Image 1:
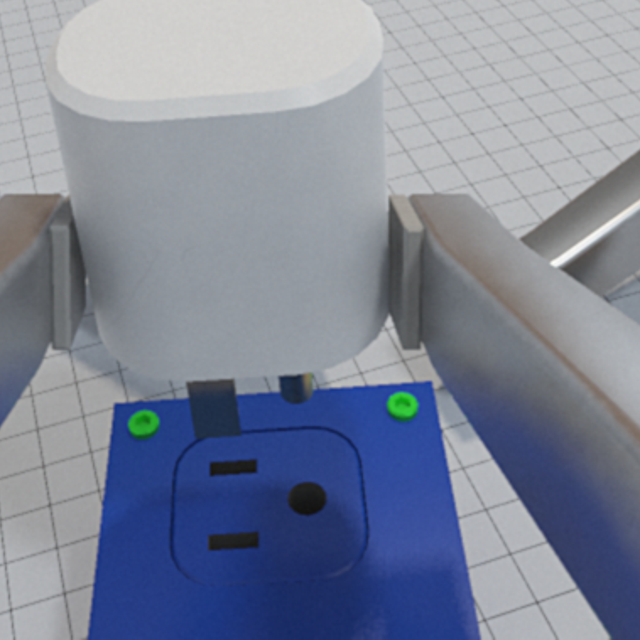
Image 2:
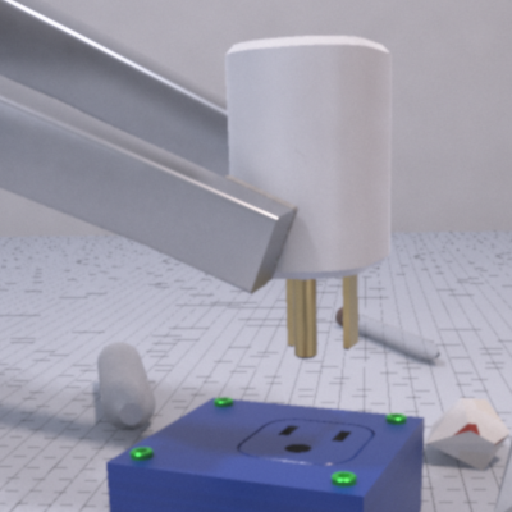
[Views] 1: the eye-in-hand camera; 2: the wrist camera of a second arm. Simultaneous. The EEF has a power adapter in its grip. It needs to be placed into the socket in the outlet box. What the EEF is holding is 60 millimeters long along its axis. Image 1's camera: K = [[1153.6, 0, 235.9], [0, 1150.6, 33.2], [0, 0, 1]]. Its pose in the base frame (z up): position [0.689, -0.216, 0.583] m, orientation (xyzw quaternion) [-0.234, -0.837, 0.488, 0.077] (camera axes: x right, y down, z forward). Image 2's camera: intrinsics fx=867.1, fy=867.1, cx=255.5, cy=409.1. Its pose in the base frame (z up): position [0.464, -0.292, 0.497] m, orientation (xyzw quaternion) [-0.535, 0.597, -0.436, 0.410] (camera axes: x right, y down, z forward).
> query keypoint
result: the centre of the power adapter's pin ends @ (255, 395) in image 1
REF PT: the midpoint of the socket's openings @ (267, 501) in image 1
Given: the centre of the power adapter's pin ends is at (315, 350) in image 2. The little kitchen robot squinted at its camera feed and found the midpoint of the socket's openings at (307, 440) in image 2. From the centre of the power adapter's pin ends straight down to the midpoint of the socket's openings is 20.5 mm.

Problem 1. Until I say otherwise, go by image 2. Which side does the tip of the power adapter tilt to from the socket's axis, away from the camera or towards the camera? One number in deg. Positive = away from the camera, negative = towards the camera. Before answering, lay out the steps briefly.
If it were straight, the power adapter would be seen about 77° from end-on
It's seen about 77° from end-on
Its top leans 77 - 77 = 0°
Final answer: 0
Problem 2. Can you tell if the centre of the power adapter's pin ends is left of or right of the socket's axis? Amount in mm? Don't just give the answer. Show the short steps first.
Tip at (315, 350), socket at (307, 440)
Gap along the axis ≈ 20.5 mm
Pushed straight in, it lands at (315, 441)
Its miss has a component of 8.2 px right
Scale that way ≈ 4.52 px/mm
Offset = 8.2 / 4.52 = 1.8 mm
Final answer: right, 1.8 mm
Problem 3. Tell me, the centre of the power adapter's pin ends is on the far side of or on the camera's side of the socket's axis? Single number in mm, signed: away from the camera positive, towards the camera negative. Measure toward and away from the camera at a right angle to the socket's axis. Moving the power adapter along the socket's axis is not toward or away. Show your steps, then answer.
Image 2: tip at (315, 350), socket at (307, 440)
Image 1: tip at (255, 395), socket at (267, 501)
Let g be the gap along the axis, d the offset away from image 2's camera, and s the offset to the right in image 2
s ≈ 1.8 mm
In image 2 it looks 19.2 mm out along the axis: 0.95 g + 0.32 d = 19.2
In image 1 it looks 0.2 mm across the axis (right is positive): -0.97 d - 0.25 s = 0.2
Solving: g = 20.4 mm, d = -0.7 mm
Final answer: -0.7
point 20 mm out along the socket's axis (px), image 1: (255, 408)
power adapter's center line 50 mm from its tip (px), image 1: (220, 107)
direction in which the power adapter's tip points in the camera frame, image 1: [0.09, 0.85, 0.52]
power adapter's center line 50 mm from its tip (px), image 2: (311, 103)
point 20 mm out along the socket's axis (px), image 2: (306, 352)
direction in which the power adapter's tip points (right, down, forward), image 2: [0.04, 0.96, 0.29]
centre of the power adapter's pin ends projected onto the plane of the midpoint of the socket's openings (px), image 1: (267, 490)
